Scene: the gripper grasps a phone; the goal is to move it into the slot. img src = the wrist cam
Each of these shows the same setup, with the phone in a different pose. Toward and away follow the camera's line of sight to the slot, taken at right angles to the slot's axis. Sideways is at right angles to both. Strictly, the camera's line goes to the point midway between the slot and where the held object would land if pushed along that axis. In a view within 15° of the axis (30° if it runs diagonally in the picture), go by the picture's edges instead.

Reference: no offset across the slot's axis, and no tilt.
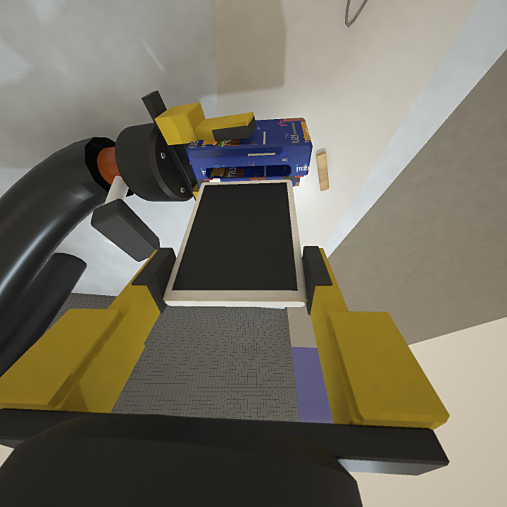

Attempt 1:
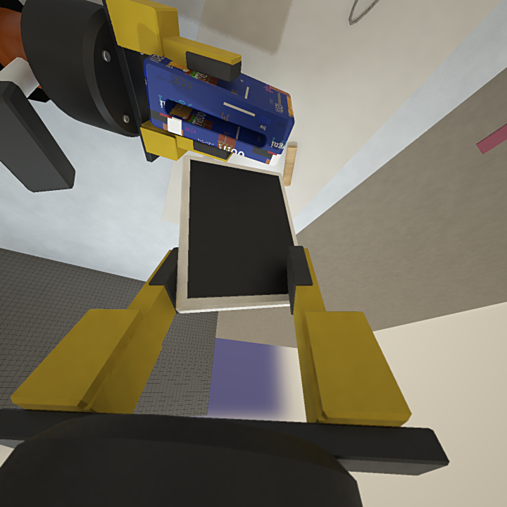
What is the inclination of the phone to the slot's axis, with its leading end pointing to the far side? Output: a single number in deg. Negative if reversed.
-7
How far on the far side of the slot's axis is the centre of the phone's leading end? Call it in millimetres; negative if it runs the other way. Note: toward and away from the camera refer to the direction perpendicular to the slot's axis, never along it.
11.7
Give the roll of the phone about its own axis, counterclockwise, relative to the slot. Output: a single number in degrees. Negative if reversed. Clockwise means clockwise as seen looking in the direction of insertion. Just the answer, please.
-1
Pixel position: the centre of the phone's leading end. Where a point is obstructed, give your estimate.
[235, 168]
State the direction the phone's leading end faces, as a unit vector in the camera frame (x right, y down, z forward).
[-0.12, -0.91, 0.40]
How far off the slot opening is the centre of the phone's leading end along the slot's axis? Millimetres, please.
23.1 mm

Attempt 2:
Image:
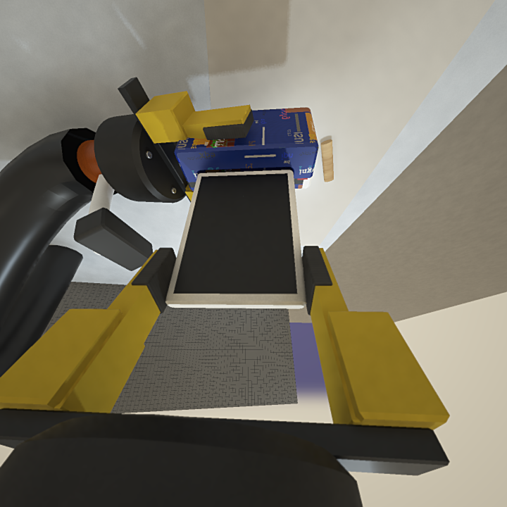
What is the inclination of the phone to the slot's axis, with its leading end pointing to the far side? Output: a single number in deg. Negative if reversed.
0
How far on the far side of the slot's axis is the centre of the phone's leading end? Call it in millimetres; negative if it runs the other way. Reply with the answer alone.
-0.1
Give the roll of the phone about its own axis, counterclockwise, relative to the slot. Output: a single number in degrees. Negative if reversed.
0
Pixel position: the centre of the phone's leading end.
[245, 175]
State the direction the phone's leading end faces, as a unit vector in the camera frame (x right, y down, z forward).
[0.02, -0.87, 0.49]
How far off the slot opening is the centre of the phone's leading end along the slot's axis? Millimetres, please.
0.8 mm

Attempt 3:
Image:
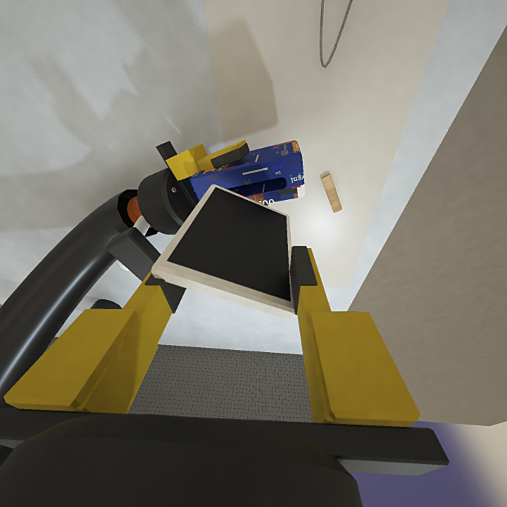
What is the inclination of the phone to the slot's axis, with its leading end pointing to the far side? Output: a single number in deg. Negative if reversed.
0
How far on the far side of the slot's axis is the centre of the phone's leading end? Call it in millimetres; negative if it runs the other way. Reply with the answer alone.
3.5
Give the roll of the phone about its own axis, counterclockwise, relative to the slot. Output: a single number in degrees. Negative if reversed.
-35
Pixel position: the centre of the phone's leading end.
[250, 204]
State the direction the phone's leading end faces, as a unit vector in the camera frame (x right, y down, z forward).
[0.09, -0.64, 0.76]
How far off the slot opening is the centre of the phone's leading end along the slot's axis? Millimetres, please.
13.7 mm

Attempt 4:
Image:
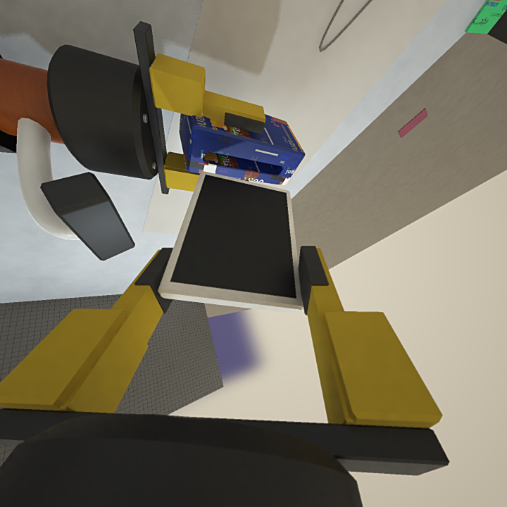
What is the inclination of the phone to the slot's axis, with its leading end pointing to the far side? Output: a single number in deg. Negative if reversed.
16
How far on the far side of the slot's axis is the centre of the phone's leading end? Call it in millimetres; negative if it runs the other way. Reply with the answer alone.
-2.1
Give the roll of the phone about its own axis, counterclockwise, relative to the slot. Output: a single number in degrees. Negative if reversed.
10
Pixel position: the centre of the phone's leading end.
[246, 185]
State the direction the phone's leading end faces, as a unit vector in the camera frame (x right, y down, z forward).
[0.03, -0.81, 0.59]
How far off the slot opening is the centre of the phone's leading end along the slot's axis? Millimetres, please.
21.5 mm

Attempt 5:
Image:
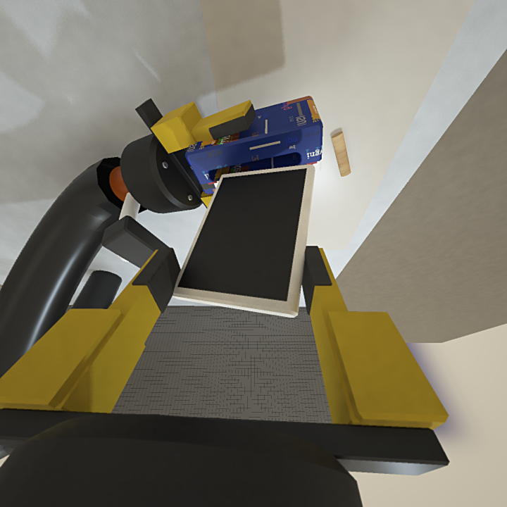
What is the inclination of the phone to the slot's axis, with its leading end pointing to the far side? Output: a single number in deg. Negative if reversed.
-9
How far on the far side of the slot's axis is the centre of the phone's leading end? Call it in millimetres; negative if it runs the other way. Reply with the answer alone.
-1.2
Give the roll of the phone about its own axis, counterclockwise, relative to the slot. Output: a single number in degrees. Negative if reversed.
3
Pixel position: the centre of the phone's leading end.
[264, 173]
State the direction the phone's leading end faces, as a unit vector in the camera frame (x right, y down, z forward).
[0.22, -0.87, 0.44]
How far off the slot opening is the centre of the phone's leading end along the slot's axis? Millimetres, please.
8.4 mm

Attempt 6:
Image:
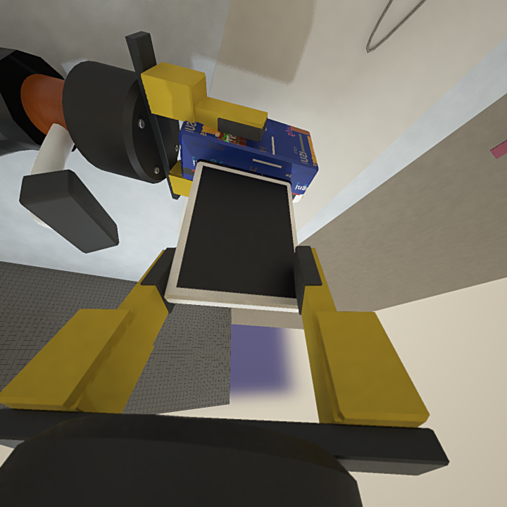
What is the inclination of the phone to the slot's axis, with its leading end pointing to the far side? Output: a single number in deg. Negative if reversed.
0
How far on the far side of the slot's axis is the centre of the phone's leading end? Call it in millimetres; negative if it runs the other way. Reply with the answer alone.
0.0
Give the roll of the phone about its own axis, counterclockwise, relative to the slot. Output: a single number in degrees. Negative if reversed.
0
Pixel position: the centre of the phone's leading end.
[245, 176]
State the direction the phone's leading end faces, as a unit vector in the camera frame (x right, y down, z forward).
[0.00, -0.86, 0.50]
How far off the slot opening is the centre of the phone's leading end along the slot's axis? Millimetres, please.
0.2 mm

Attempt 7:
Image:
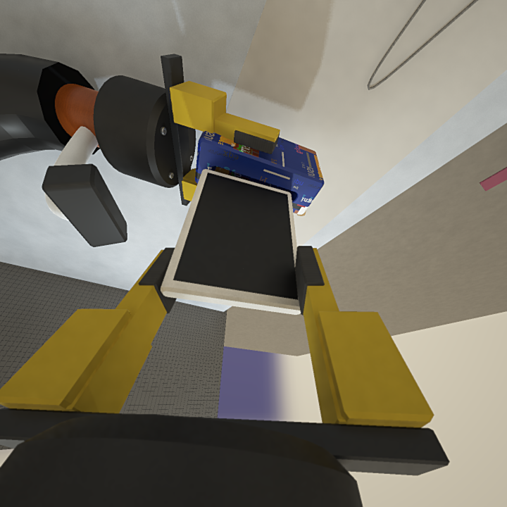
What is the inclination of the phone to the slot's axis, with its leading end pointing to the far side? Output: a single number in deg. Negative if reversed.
0
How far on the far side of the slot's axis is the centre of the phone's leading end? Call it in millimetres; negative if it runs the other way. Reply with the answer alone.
-1.1
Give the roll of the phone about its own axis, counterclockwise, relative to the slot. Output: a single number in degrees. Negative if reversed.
2
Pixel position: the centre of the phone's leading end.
[248, 185]
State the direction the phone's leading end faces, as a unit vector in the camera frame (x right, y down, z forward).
[0.03, -0.81, 0.59]
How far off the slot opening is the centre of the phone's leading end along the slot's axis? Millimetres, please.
2.2 mm
